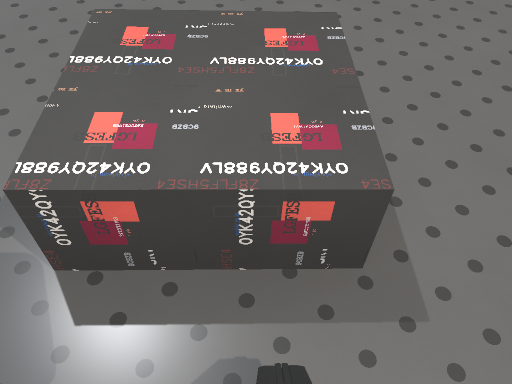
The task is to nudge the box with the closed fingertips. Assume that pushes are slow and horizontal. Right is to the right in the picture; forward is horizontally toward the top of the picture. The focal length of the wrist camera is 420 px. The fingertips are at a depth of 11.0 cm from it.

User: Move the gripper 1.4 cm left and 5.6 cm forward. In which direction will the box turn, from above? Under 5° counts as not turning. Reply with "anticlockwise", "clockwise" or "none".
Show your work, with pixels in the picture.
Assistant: The push goes from (280, 376) to (234, 208).
In the picture, it goes mostly up.
The center of mass is at (213, 124). Projected to the push's height, it's at (214, 138).
The push's line passes through the center of mass.
Pushing up, through the center of mass, slides it with almost no turn.
Answer: none

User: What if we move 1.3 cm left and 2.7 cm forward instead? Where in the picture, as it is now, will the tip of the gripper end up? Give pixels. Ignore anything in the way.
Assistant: (235, 284)

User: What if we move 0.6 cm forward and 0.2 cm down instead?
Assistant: (279, 356)
